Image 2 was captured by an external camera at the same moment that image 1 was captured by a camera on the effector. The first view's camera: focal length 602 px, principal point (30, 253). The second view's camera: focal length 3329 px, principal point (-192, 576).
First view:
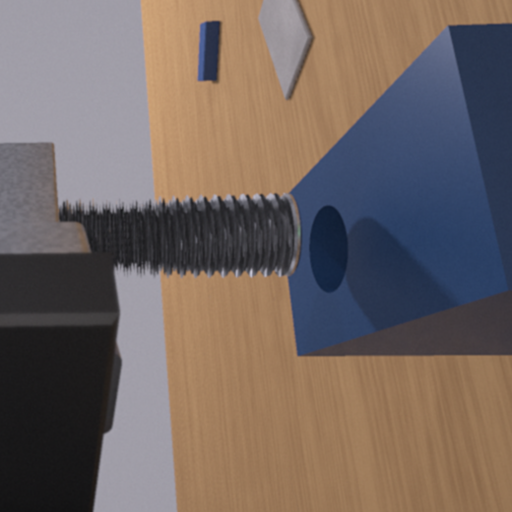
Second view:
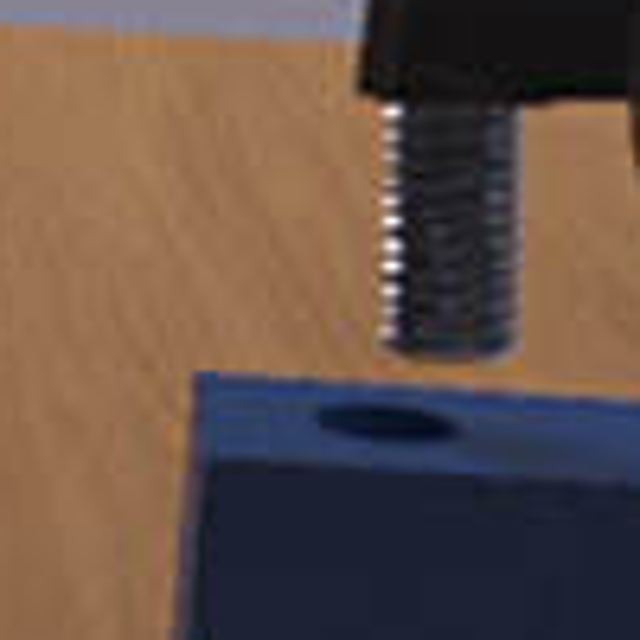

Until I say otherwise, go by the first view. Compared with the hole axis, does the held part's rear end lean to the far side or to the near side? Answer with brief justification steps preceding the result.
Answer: If it were straight, the held part would be seen about 70° from end-on
It's seen about 75° from end-on
Its rear end leans 75 - 70 = 5° to the far side, so its tip points to the near side
So: Far side
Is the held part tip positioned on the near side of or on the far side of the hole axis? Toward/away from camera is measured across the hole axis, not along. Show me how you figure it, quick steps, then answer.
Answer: The first view: tip at (290, 234), hole at (327, 249)
The second view: tip at (448, 348), hole at (387, 423)
Let g be the gap along the axis, d the offset away from the first view's camera, and s the offset downward in the first view
s ≈ -2.8 mm
In the first view it looks 6.1 mm out along the axis: 0.92 g + 0.4 d = 6.1
In the second view it looks 6.1 mm across the axis (right is positive): -0.98 d - 0.18 s = 6.1
Solving: g = 9.1 mm, d = -5.7 mm
So: Near side
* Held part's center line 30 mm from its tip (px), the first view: (126, 237)
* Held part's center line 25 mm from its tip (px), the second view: (454, 132)
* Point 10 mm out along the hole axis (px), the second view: (396, 340)
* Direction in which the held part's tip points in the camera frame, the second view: [0.03, 0.95, 0.30]
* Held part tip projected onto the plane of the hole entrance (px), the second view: (440, 424)
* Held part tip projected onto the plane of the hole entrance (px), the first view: (340, 233)
